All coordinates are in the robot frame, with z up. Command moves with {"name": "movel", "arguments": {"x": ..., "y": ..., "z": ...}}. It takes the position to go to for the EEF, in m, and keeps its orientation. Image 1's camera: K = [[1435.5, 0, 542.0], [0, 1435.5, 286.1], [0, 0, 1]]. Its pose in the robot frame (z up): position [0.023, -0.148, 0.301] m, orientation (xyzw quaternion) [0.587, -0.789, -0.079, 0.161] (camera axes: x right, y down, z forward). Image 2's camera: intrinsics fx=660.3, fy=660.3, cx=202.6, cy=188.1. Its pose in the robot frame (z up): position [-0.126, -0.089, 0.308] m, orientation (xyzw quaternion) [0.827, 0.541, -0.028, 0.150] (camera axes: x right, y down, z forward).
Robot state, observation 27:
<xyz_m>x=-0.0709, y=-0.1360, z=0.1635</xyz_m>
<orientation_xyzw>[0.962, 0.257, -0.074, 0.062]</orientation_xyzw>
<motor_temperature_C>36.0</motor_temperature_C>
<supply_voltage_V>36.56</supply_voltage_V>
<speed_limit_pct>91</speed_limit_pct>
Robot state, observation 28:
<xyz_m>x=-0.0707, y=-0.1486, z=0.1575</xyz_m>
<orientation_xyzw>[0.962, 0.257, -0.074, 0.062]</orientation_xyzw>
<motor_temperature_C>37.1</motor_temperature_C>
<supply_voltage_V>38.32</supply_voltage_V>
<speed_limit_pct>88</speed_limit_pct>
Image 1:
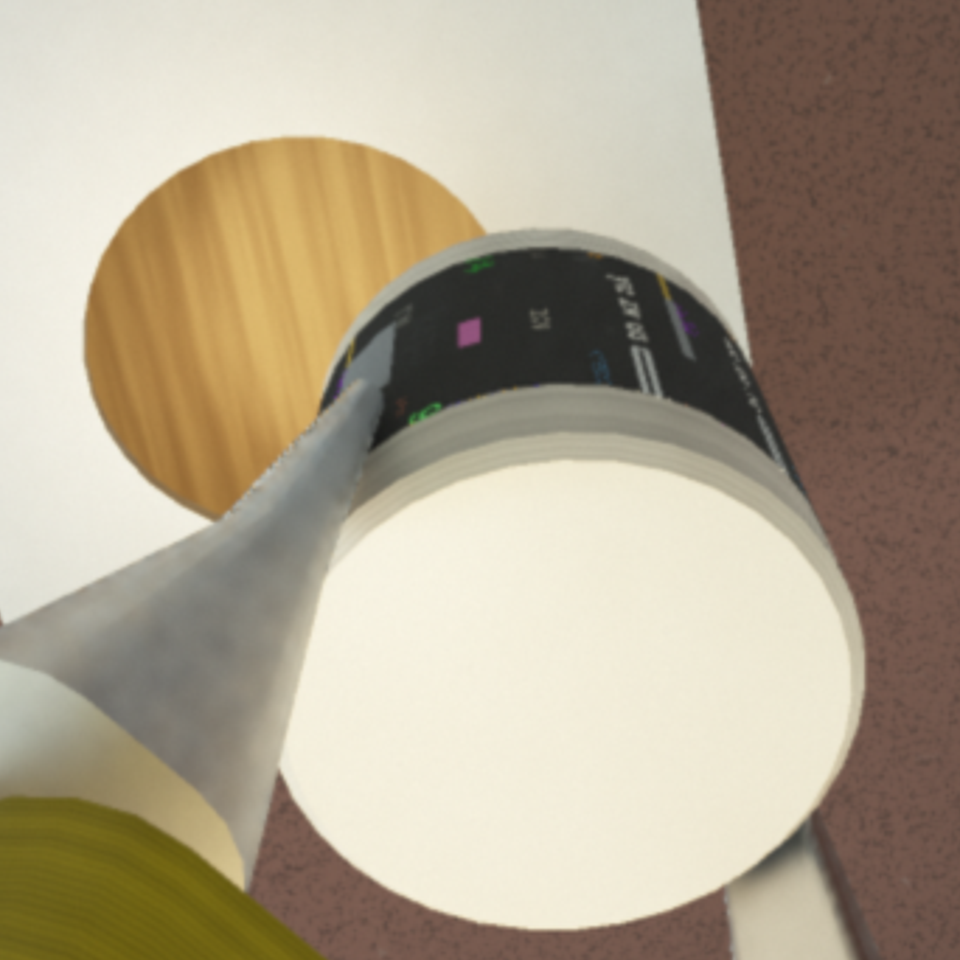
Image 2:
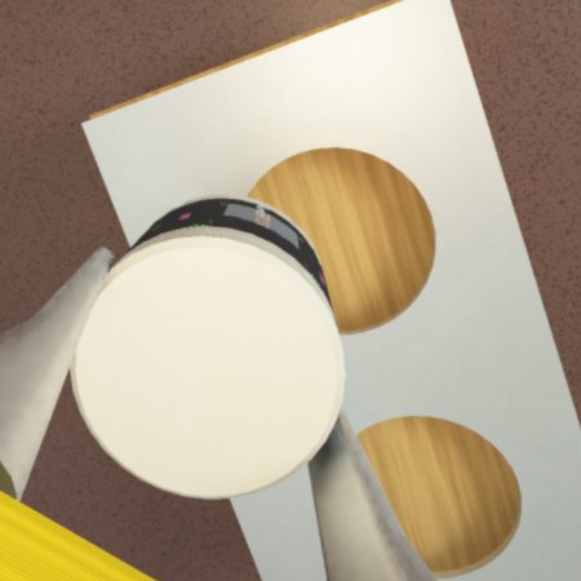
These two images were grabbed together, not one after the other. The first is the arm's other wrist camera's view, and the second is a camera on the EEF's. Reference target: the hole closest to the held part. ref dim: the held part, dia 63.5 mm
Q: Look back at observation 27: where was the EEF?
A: x=-0.0709, y=-0.1360, z=0.1635

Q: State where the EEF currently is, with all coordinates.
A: x=-0.0707, y=-0.1486, z=0.1575

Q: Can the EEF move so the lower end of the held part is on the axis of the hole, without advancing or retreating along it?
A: {"name": "movel", "arguments": {"x": -0.0618, "y": -0.1165, "z": 0.1575}}

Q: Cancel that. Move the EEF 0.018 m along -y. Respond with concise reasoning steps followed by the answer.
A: Now at x=-0.0707, y=-0.1486, z=0.1575
Move by x=0.0000, y=-0.0180, z=0.0000
x: -0.0707 + 0.0000 = -0.0707
y: -0.1486 - 0.0180 = -0.1666
z: 0.1575 + 0.0000 = 0.1575
Answer: {"name": "movel", "arguments": {"x": -0.0707, "y": -0.1666, "z": 0.1575}}
